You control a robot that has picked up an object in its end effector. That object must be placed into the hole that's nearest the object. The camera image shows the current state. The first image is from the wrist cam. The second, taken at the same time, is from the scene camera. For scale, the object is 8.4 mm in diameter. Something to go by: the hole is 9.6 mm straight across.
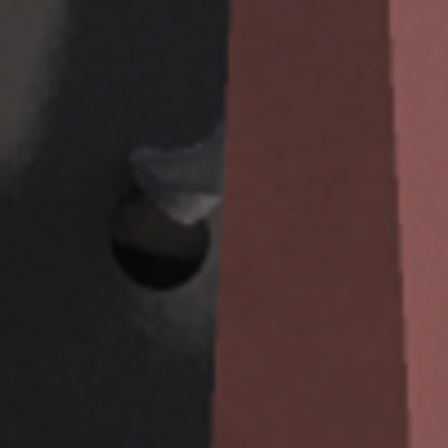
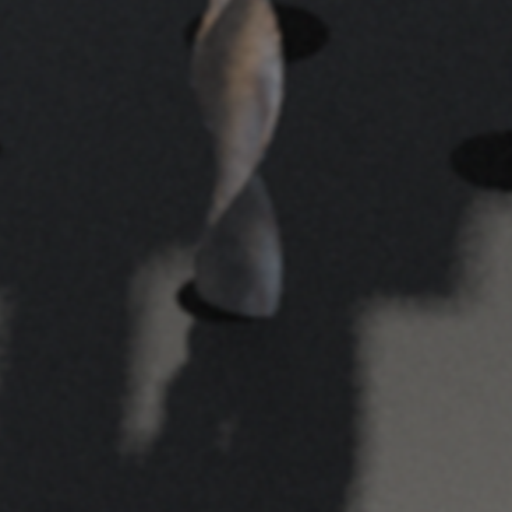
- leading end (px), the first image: (164, 185)
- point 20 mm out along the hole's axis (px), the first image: (271, 184)
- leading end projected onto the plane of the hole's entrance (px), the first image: (156, 190)
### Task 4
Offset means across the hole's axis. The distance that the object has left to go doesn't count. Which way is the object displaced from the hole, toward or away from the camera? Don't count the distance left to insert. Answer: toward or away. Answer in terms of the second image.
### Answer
toward
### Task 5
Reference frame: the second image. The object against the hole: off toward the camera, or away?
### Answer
toward the camera
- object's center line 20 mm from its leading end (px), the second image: (236, 116)
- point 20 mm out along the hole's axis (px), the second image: (223, 114)
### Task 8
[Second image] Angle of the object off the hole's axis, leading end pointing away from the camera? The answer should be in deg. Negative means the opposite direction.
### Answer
0.0
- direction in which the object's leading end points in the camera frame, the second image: [-0.04, 0.89, 0.45]
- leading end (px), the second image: (237, 301)
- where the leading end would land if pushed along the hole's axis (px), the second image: (237, 316)
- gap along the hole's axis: 1.8 mm
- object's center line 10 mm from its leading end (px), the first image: (218, 159)
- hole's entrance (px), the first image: (160, 235)
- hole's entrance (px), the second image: (225, 296)
